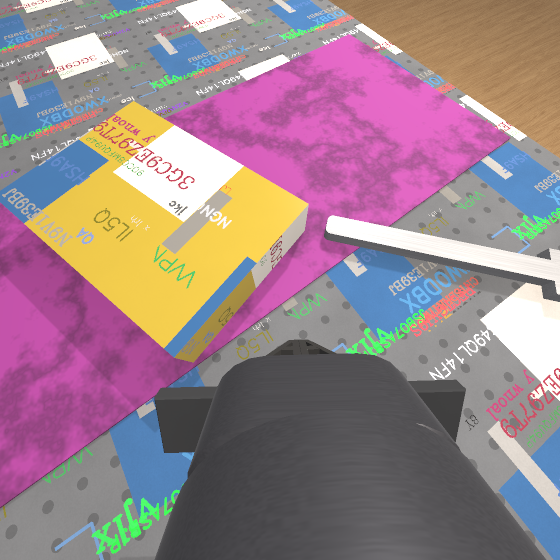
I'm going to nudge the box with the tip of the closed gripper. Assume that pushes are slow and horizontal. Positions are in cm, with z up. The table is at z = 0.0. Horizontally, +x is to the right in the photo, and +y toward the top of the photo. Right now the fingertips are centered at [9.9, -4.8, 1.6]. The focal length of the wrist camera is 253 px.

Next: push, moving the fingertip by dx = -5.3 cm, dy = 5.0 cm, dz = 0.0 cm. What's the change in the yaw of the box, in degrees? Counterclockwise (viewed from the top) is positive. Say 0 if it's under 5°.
0

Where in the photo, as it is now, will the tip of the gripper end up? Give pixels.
[210, 264]
